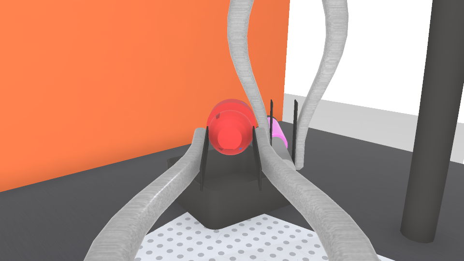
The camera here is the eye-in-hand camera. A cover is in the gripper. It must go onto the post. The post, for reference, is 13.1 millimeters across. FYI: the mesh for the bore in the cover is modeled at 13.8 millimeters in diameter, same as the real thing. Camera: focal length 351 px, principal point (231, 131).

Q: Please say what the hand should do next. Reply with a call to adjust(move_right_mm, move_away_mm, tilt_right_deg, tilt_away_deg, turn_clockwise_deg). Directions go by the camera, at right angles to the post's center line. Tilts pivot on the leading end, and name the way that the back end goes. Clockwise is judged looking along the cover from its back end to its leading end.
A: adjust(23.8, 33.6, 0, -1, 0)
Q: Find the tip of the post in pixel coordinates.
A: (284, 170)
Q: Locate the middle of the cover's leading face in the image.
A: (232, 121)
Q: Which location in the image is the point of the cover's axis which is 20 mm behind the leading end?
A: (230, 129)
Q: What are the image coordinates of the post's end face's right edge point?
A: (295, 168)
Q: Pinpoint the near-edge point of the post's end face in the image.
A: (282, 159)
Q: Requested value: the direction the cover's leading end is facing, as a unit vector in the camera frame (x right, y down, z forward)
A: [0.03, -0.23, 0.97]
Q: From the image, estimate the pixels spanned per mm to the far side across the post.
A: 1.7
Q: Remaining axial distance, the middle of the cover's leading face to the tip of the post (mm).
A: 5.1 mm
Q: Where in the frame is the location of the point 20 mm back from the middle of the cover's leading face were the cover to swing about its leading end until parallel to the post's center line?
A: (230, 129)
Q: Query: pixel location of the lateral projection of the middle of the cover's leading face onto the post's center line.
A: (285, 173)
